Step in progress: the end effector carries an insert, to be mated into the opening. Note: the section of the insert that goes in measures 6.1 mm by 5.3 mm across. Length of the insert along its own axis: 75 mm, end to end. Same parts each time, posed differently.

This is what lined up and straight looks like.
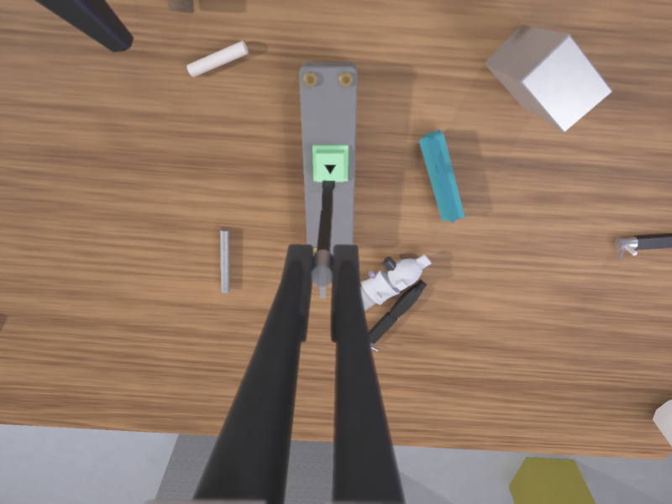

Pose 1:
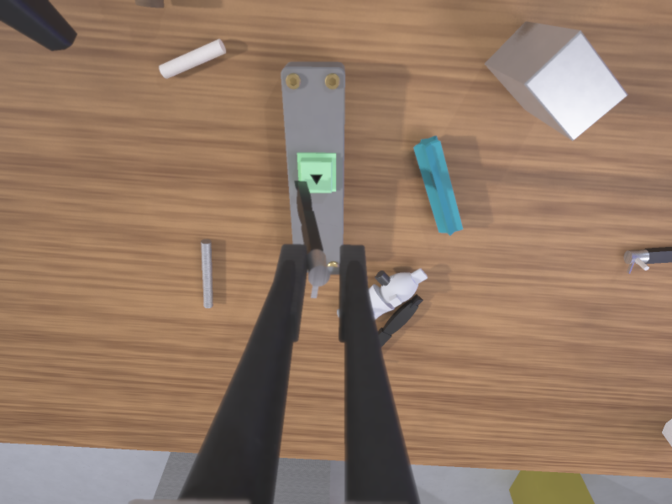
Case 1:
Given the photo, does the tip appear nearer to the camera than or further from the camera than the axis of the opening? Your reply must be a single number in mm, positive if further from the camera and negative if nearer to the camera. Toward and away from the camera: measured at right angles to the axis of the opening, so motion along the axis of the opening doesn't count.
4

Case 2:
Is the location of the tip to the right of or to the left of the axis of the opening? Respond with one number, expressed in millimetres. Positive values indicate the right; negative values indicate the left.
-7
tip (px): [300, 184]
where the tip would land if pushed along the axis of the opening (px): [300, 182]
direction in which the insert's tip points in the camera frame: [-0.16, -0.54, 0.83]

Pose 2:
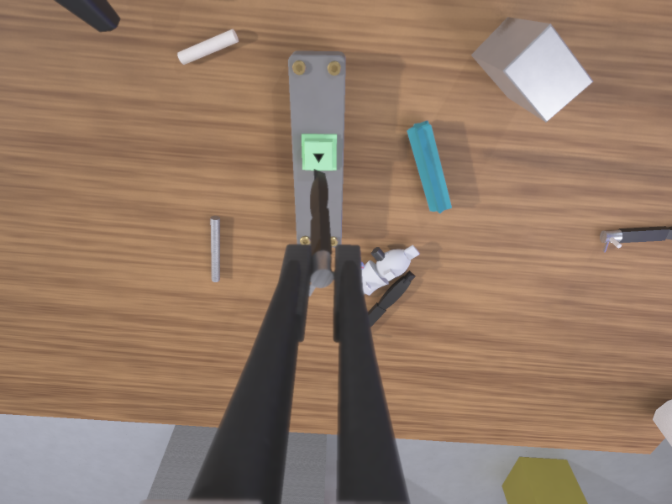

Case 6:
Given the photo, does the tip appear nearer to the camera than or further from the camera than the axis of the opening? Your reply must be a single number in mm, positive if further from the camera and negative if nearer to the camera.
-1

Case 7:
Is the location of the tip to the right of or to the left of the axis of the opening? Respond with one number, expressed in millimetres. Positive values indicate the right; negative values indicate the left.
1

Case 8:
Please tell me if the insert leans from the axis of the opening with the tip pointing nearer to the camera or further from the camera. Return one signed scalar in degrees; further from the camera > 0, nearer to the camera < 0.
-4
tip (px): [318, 173]
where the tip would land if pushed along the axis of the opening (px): [320, 154]
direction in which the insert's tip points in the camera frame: [-0.05, -0.61, 0.79]
